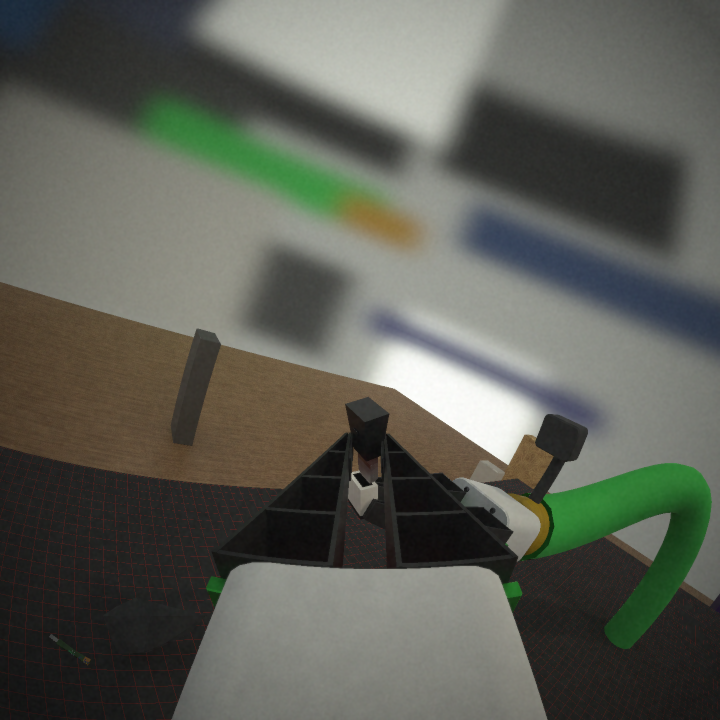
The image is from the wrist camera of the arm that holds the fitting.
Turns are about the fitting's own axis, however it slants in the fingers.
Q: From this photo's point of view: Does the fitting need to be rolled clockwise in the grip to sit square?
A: Yes

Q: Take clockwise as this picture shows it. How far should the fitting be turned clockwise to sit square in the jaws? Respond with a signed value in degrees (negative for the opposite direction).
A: 31.5

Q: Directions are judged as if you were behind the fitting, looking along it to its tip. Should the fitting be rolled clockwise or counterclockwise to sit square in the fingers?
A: Clockwise

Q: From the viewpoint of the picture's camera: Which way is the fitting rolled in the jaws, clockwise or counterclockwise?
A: Counterclockwise
